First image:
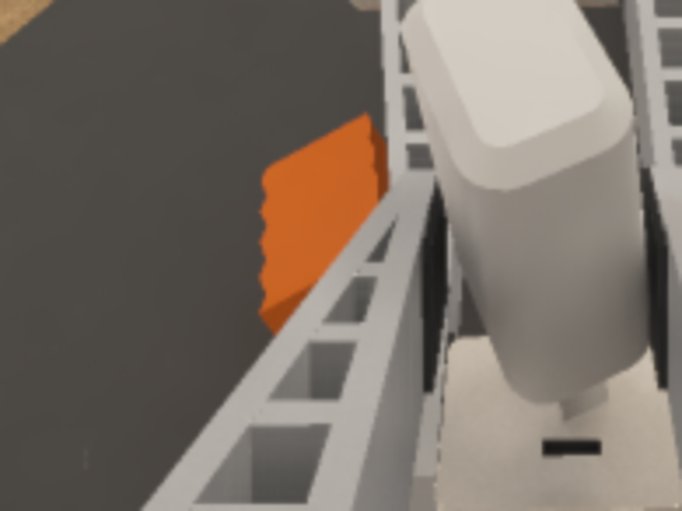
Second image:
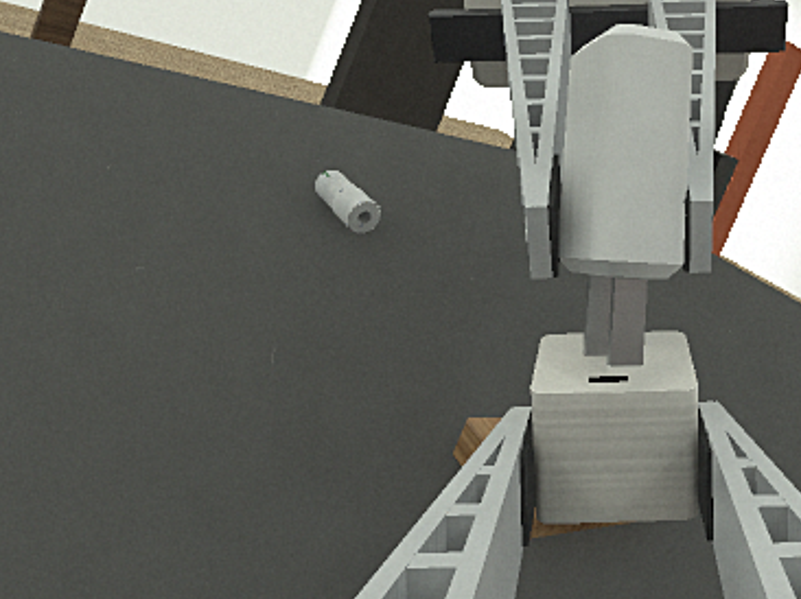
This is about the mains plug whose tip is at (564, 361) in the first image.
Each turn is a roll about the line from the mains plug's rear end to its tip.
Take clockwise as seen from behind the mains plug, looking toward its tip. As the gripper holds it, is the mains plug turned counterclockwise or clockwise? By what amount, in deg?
counterclockwise, 22.2 deg
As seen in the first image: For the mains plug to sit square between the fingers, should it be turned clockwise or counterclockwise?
clockwise
